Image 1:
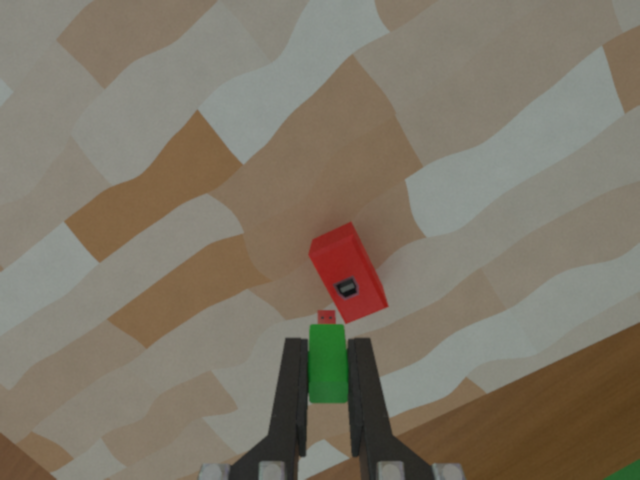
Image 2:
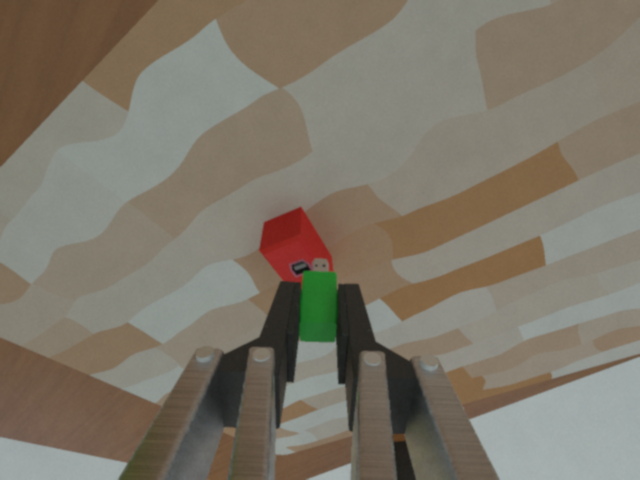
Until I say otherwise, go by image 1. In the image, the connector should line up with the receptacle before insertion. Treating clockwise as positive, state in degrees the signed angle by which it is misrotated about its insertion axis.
+26.9°
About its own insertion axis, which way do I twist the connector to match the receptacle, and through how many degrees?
Counterclockwise, through 26.9 degrees.
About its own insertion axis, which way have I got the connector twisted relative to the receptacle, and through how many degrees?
Clockwise, through 26.9 degrees.
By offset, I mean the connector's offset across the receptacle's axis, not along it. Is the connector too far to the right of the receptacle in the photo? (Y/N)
N
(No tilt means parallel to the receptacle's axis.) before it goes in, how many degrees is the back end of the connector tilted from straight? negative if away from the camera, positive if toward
-7.1°
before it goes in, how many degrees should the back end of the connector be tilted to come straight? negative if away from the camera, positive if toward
+7.1°
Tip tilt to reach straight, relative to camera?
7.1° away from the camera.
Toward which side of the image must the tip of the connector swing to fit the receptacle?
Right
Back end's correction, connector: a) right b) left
b
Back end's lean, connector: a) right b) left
a
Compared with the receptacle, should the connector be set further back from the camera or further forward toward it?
Further forward
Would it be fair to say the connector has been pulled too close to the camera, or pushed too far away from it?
pushed
